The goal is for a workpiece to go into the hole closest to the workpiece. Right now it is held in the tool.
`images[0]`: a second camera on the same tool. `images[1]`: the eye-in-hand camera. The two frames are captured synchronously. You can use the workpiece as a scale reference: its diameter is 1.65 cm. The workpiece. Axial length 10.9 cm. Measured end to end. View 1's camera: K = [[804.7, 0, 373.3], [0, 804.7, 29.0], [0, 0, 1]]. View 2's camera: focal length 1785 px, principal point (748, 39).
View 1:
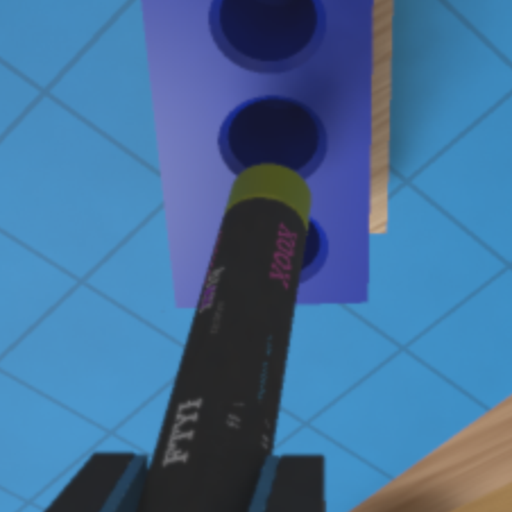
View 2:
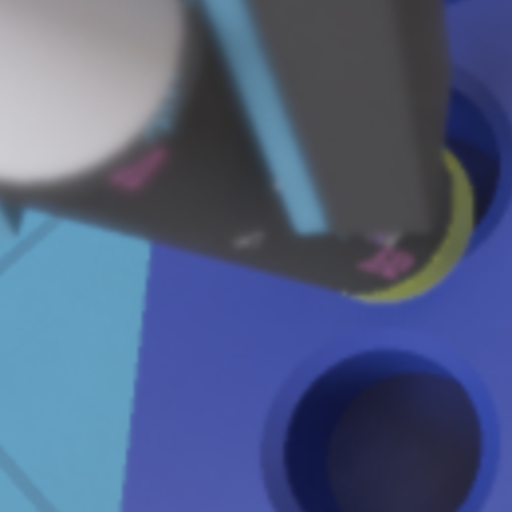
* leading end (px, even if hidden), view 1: (272, 193)
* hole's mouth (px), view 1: (273, 143)
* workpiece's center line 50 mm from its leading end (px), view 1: (223, 412)
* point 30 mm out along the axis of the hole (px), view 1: (262, 236)
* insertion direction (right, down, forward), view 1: [-0.05, -0.42, 0.91]
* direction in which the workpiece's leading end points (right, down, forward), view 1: [0.03, -0.47, 0.88]
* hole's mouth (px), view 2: (403, 163)
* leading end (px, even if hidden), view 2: (388, 215)
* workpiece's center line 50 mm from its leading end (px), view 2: (234, 136)
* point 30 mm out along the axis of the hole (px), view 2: (365, 95)
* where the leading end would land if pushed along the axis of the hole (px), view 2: (398, 229)
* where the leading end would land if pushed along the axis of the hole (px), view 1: (274, 169)
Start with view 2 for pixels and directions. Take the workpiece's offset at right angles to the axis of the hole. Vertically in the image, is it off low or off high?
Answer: Low
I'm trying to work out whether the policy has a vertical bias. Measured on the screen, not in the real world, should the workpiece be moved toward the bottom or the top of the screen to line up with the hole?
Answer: Top
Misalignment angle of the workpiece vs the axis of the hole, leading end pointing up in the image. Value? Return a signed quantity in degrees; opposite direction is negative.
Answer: +3.4
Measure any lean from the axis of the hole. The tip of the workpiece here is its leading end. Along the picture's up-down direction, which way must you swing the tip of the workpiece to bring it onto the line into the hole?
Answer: Downward
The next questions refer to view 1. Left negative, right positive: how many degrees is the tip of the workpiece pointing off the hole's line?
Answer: 4.5°
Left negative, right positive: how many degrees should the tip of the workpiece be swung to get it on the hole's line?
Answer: -4.5°
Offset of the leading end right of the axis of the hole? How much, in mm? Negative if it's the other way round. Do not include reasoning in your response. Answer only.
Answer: +1
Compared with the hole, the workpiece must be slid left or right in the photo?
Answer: Left
